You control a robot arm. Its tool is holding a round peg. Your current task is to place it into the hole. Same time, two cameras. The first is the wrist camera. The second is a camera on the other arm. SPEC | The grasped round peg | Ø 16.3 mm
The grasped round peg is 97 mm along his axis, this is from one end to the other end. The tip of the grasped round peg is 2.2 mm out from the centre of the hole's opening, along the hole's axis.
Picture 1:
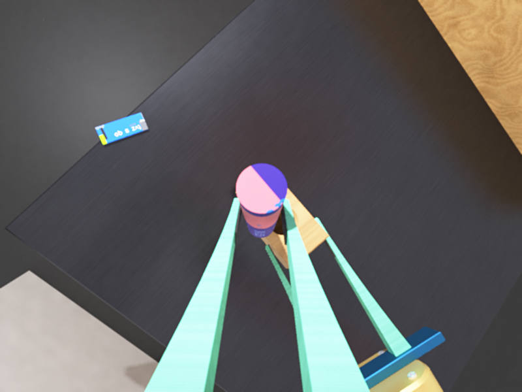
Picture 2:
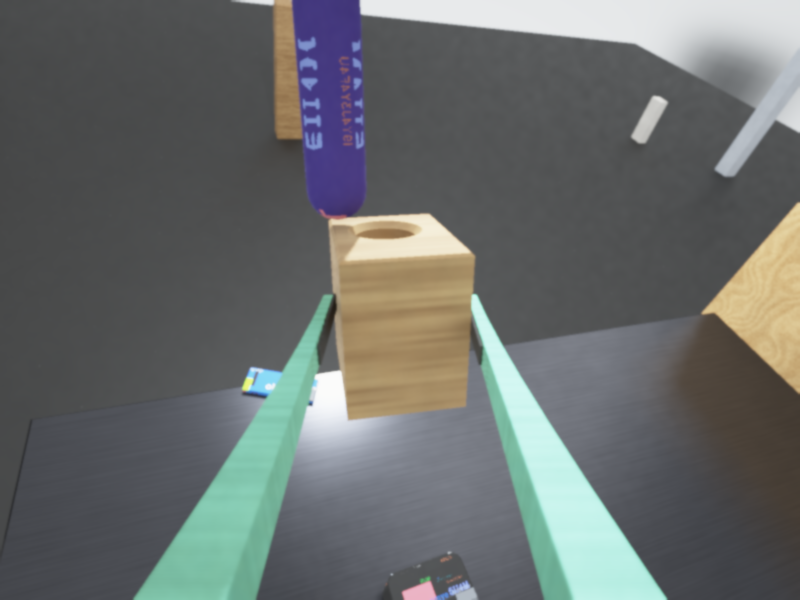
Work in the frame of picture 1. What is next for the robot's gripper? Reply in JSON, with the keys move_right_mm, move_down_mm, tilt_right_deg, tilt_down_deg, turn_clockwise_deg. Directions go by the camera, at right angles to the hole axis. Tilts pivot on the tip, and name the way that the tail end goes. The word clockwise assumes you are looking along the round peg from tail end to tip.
{"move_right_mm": 13.5, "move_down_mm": -3.0, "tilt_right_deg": 0, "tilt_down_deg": 0, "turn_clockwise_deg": 0}
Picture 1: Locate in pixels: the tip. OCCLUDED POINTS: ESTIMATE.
[261, 225]
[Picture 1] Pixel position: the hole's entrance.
[282, 221]
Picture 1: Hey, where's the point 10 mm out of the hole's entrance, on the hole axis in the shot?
[283, 219]
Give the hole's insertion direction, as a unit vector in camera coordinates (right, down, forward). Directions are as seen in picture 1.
[0.00, 0.22, 0.98]
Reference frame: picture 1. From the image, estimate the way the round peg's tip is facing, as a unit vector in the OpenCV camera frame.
[0.00, 0.22, 0.98]
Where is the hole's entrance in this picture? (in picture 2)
[385, 229]
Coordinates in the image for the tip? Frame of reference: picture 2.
[338, 218]
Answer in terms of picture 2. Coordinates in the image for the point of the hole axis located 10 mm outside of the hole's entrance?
[384, 192]
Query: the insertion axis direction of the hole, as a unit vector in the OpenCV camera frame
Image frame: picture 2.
[0.00, 0.92, 0.39]
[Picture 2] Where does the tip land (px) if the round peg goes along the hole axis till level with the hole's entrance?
[338, 226]
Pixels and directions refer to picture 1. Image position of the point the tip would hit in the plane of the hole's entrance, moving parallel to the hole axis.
[261, 226]
